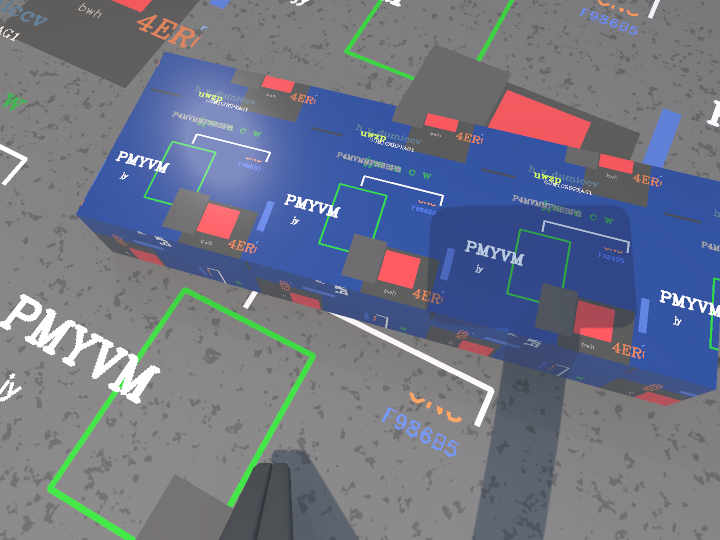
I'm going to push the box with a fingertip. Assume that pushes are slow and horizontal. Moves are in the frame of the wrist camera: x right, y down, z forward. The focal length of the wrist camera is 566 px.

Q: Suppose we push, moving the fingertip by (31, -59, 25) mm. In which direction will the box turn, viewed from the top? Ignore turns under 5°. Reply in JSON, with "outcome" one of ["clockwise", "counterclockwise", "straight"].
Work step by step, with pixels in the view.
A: The push goes from (273, 469) to (393, 238).
In the view, it goes mostly up.
The center of mass is at (401, 219).
The push's line passes through the center of mass.
Pushing up, through the center of mass, slides it with almost no turn.
Answer: {"outcome": "straight"}

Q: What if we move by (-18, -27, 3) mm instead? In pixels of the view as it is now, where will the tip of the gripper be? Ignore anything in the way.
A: (204, 358)

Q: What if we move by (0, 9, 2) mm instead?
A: (274, 503)

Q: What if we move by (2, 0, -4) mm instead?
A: (276, 476)

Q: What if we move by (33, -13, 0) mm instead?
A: (405, 417)

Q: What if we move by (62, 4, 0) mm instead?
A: (521, 487)
